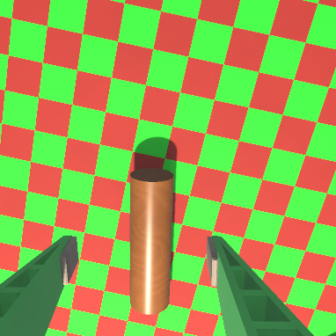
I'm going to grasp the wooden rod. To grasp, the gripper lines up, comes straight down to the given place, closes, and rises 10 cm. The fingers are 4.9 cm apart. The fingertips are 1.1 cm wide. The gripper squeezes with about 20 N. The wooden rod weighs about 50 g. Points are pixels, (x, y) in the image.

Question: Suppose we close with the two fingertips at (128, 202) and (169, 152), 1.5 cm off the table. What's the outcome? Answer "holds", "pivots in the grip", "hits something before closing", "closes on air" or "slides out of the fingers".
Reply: hits something before closing
